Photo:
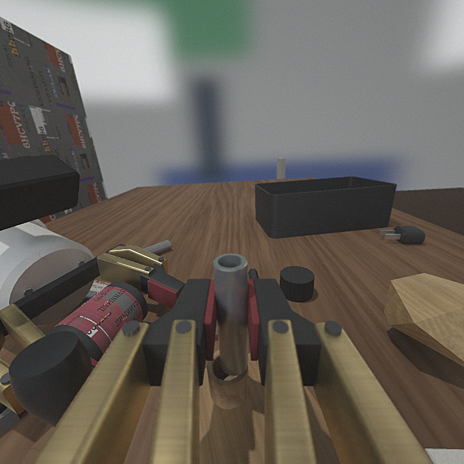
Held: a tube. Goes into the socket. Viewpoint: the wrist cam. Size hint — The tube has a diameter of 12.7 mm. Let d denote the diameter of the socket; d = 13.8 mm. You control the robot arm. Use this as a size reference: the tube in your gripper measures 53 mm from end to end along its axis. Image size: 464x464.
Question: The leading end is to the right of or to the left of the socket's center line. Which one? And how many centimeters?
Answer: right, 0.32 cm
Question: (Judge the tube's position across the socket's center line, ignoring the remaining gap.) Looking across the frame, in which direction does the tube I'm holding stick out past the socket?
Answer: To the right.
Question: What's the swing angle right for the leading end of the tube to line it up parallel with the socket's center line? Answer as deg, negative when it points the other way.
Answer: +1
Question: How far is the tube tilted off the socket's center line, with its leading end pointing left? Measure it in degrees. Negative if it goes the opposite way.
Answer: +1
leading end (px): (234, 362)
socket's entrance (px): (227, 364)
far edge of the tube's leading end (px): (232, 349)
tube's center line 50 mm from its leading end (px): (230, 267)
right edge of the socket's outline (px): (242, 363)
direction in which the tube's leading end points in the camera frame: [0.03, 0.92, 0.38]
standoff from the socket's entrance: 0.19 cm
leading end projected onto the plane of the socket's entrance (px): (234, 365)
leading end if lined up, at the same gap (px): (227, 361)
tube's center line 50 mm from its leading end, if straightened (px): (226, 266)
